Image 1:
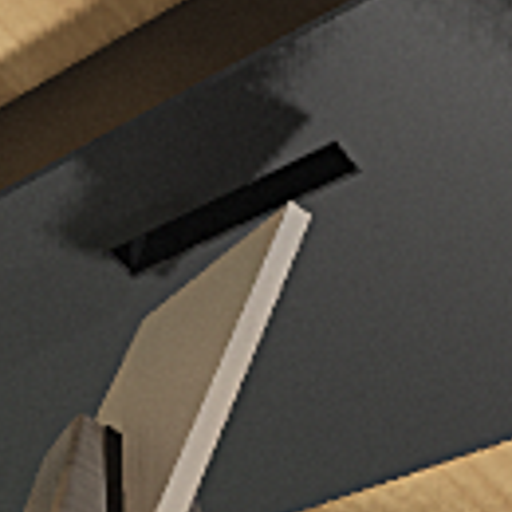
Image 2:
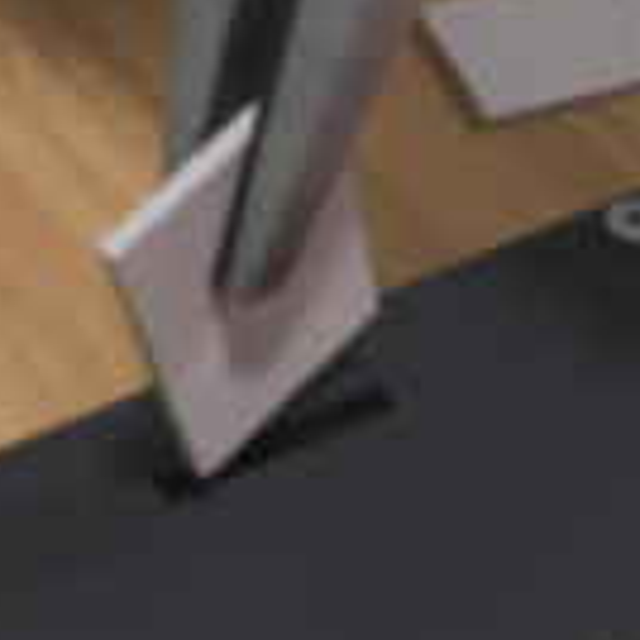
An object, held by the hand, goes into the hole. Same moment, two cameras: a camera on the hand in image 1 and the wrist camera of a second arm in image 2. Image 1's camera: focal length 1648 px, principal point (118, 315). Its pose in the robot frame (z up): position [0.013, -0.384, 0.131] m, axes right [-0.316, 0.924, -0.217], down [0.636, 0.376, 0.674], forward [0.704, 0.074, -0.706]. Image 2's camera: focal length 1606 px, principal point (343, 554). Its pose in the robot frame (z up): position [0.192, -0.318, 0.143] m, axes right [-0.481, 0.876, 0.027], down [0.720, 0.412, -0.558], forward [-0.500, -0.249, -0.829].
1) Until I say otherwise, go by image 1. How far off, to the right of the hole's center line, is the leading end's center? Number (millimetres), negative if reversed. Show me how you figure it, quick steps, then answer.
Leading end at (222, 269), hole at (228, 214)
Gap along the axis ≈ 7.8 mm
Pushed straight in, it lands at (237, 212)
Its miss has a component of 8.4 px to the right
Scale that way ≈ 11.22 px/mm
Offset = 8.4 / 11.22 = 0.7 mm
Final answer: +0.7
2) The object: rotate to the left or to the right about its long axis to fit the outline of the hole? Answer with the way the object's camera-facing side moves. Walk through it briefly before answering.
Across its leading end, its midline runs from (212, 262) to (232, 276)
Matched to the hole, that would run from (215, 261) to (229, 277)
So it's rolled about 17° to the left
Final answer: right
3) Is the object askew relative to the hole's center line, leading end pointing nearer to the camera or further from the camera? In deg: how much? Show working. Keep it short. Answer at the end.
If it were straight, the object would be seen about 43° from end-on
It's seen about 51° from end-on
Its back end leans 51 - 43 = 8° further from the camera, so its leading end points nearer to the camera
Final answer: nearer, 8 degrees
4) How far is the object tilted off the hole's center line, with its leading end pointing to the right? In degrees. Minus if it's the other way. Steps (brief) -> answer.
Leading end at (222, 269)
20 mm back along its center line: (140, 449)
If it were straight, that would be at (177, 438)
The difference has a component of 32.9 px to the left
At about 12.84 px/mm, that's 32.9 / 12.84 = 2.6 mm
Its back end leans asin(2.6 / 20) = 7° that way, so its leading end points to the right
Final answer: +7
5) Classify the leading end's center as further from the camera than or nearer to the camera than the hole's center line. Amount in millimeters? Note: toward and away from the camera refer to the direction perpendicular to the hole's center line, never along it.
nearer, 0.5 mm
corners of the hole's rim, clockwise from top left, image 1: (110, 253), (334, 143), (357, 171), (132, 277)
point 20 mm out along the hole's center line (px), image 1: (186, 370)
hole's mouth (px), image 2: (276, 440)
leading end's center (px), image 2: (285, 387)
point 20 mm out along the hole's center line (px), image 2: (275, 299)
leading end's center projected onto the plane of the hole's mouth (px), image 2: (285, 438)
